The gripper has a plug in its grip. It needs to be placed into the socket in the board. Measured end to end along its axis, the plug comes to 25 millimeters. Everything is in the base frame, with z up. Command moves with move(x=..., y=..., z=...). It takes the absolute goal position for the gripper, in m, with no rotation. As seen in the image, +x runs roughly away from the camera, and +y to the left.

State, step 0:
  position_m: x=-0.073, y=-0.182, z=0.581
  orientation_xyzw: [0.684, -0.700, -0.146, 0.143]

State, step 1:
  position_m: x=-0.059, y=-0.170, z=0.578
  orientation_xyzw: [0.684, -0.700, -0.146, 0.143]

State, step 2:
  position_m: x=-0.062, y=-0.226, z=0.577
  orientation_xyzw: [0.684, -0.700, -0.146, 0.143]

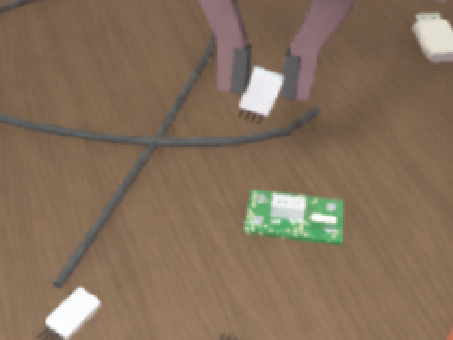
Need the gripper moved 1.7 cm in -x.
move(x=-0.079, y=-0.226, z=0.577)
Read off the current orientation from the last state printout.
[0.684, -0.700, -0.146, 0.143]
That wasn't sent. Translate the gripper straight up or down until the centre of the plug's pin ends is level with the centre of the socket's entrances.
move(x=-0.062, y=-0.226, z=0.532)
